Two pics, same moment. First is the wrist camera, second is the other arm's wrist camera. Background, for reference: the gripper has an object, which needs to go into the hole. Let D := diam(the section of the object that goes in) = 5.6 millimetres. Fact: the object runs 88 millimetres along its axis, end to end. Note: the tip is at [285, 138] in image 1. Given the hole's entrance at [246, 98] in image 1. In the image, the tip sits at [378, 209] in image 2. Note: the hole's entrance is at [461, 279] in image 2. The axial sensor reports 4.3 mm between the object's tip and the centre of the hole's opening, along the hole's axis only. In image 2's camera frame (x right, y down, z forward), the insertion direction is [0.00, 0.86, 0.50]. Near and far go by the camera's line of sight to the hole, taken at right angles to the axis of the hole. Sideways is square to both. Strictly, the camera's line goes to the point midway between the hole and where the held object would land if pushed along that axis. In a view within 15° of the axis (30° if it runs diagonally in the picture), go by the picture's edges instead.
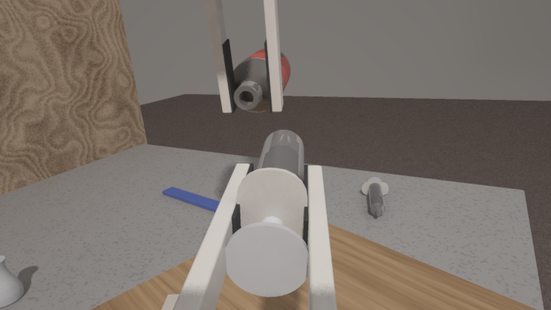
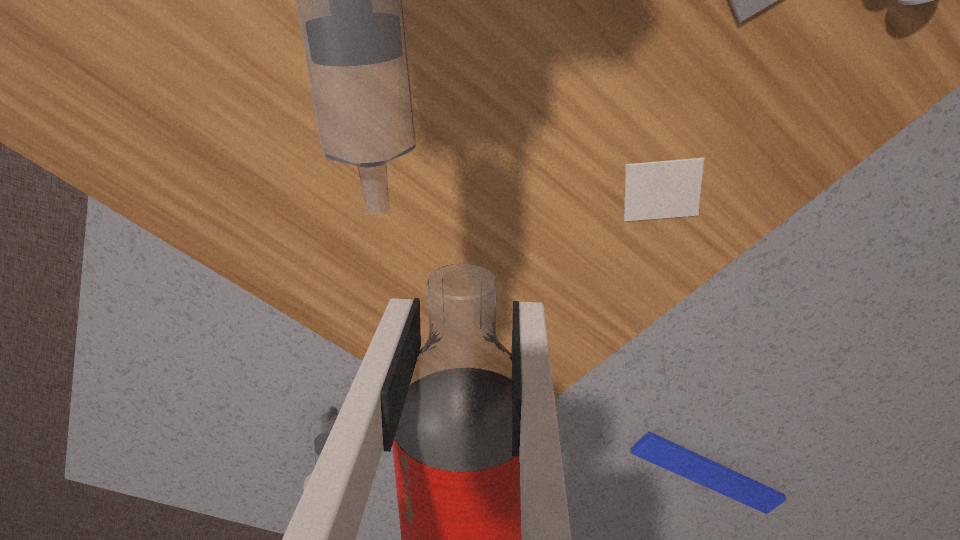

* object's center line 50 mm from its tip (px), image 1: [277, 188]
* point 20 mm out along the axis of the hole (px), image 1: [236, 109]
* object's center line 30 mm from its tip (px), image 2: [356, 50]
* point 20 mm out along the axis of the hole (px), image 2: [460, 170]
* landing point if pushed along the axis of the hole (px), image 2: [379, 229]
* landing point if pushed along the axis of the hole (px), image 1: [286, 135]

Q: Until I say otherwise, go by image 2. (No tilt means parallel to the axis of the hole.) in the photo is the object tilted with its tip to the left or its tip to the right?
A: right

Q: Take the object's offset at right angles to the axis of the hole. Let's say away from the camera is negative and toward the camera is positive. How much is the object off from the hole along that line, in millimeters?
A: -21 mm

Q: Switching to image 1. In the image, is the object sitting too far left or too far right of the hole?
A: Right

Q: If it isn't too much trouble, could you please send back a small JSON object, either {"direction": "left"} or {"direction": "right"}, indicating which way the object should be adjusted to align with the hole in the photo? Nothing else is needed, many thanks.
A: {"direction": "left"}
